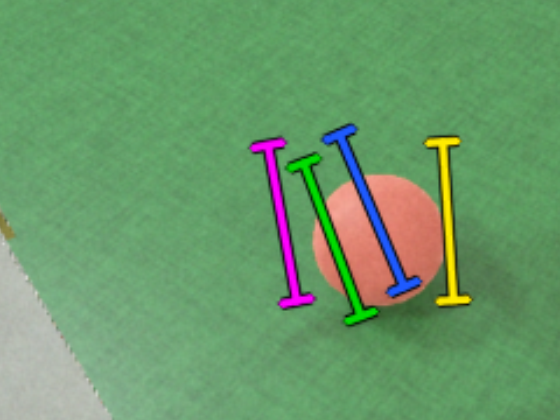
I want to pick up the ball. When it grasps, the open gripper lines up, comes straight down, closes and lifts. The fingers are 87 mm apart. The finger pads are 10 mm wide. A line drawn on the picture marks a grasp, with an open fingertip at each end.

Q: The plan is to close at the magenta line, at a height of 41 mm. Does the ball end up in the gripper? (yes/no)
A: no
